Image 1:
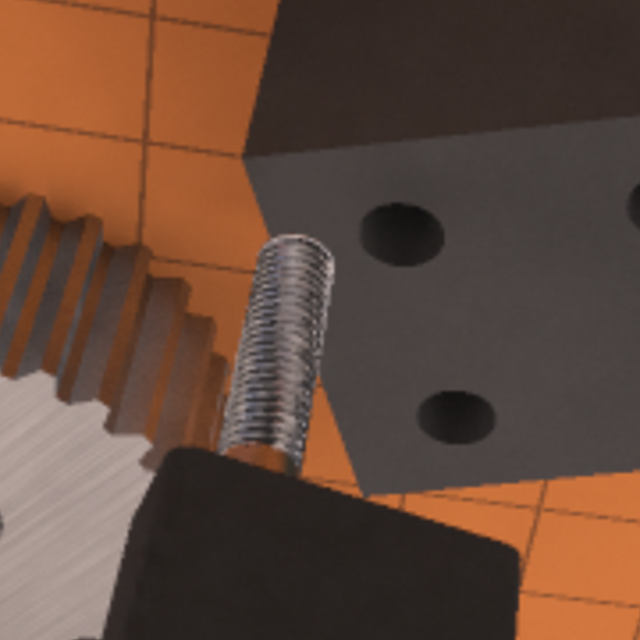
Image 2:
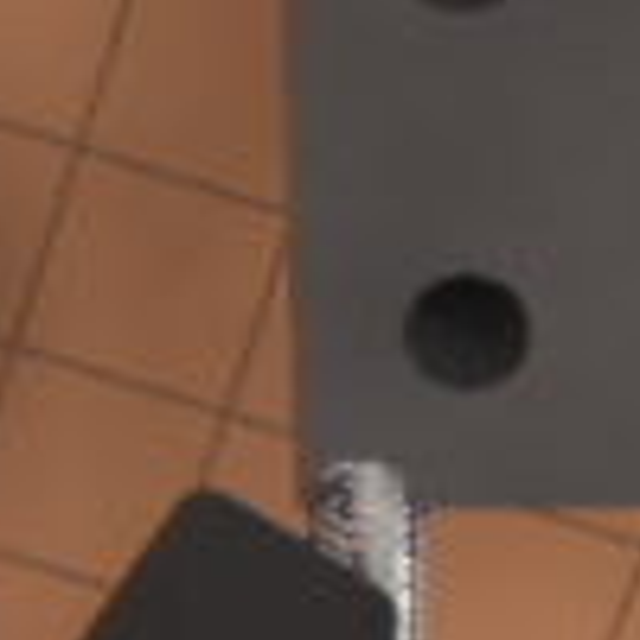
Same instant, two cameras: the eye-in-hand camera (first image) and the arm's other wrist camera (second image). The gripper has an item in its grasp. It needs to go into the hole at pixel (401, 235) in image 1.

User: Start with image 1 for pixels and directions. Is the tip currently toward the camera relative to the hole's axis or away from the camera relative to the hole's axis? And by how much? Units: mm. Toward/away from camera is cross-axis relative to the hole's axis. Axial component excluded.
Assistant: Toward, 3.5 mm

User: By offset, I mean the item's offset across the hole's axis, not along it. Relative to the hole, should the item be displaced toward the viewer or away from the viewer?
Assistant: Away from the viewer

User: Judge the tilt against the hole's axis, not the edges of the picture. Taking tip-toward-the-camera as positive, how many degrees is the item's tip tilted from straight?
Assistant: -2 degrees

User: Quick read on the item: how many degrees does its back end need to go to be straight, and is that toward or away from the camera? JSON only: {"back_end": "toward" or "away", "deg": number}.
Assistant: {"back_end": "away", "deg": 2}

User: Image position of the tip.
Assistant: (296, 260)

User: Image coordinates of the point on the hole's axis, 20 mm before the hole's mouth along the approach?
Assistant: (375, 419)

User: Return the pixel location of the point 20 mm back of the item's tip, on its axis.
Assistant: (260, 453)

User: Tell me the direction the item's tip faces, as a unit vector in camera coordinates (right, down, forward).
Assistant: [-0.03, -0.62, 0.78]

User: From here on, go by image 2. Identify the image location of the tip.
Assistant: (361, 510)

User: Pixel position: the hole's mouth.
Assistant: (467, 333)

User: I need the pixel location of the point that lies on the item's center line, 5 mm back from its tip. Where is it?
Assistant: (358, 559)

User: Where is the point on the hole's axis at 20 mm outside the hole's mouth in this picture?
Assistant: (487, 518)

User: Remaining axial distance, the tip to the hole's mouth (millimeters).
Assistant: 8.4 mm

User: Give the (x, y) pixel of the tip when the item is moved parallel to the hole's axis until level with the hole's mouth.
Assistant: (360, 434)

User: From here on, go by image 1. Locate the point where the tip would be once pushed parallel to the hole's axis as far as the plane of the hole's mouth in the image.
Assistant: (310, 188)

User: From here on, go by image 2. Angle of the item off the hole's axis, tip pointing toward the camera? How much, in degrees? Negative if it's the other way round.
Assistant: -1

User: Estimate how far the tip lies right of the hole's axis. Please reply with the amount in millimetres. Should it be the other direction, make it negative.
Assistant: -6.2

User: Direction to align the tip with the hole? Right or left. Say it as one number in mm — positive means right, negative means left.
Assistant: 6.2
